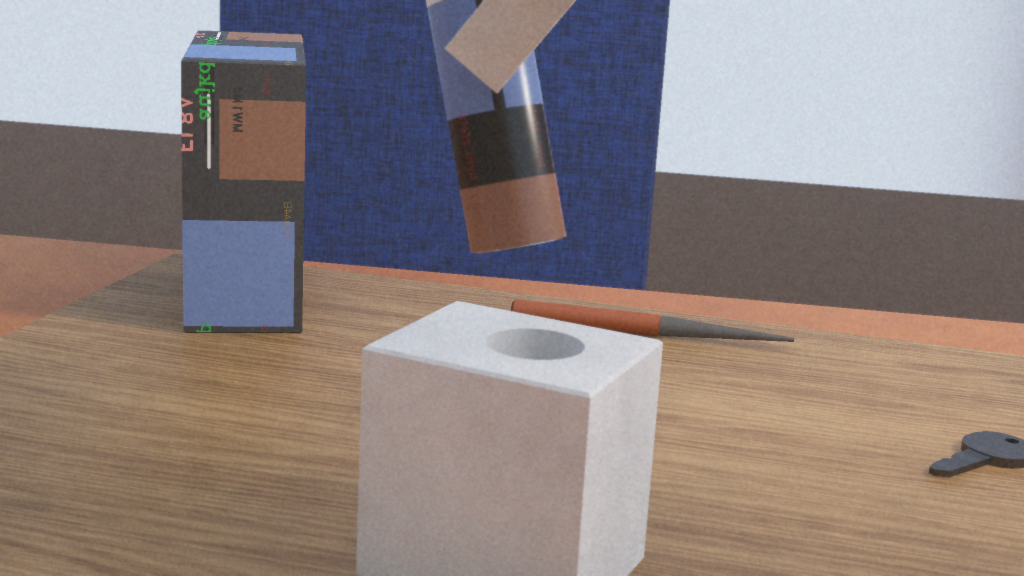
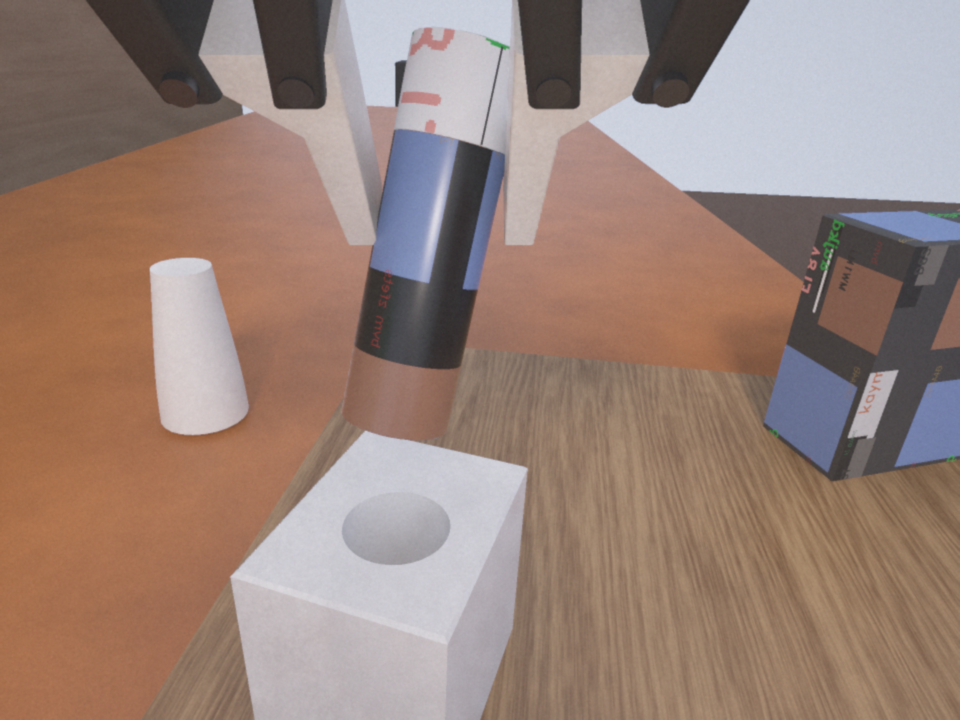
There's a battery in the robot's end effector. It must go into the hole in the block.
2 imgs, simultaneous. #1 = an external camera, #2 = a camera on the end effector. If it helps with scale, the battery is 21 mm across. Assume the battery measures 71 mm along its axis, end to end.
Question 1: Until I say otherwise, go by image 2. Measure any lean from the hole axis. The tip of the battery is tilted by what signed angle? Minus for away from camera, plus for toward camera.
+13.4°
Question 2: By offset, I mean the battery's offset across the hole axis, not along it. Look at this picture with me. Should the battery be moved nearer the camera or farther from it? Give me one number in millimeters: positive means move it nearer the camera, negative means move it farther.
+4.9 mm
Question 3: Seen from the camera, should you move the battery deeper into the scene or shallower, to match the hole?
Shallower
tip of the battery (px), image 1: x=518, y=245
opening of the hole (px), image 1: x=535, y=343
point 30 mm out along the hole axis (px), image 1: x=543, y=211
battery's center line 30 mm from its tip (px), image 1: x=494, y=108
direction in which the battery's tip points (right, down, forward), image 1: [0.17, 0.98, 0.07]
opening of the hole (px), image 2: x=396, y=525
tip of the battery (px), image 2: x=394, y=421
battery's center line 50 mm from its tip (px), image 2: x=447, y=163
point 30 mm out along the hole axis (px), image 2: x=394, y=399
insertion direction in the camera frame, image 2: [-0.05, 0.89, 0.45]
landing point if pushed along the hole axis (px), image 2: x=395, y=510
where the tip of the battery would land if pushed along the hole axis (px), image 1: x=513, y=342
